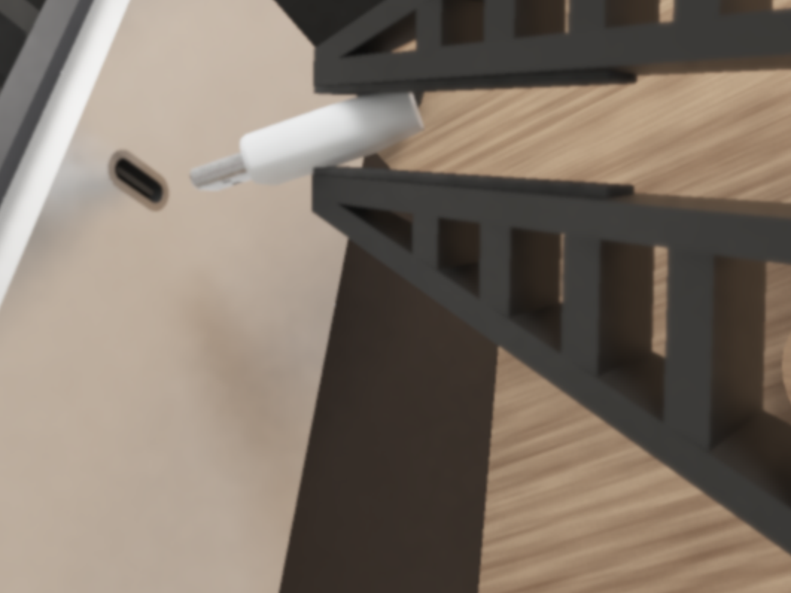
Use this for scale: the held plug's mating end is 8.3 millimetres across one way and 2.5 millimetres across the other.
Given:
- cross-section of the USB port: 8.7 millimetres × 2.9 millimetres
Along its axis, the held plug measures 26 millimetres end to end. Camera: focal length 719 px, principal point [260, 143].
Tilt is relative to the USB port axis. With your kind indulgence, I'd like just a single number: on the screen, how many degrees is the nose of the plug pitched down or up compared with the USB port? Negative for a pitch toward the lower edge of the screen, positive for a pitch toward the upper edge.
-12°
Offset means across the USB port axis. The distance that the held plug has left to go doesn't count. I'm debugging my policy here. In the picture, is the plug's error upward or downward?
Downward
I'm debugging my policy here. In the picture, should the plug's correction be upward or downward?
Upward
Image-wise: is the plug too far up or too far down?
Too far down
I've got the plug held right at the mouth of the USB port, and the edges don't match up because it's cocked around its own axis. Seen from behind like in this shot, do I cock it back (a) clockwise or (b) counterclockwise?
a
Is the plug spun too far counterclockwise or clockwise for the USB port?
Counterclockwise
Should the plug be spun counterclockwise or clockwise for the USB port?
Clockwise
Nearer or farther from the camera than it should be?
farther
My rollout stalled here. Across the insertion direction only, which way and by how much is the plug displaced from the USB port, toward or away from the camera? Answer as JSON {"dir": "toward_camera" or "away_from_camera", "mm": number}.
{"dir": "away_from_camera", "mm": 1.2}
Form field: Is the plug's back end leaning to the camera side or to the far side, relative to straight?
The back end leans 21° to the far side.
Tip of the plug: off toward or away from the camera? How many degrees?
Toward, 21°
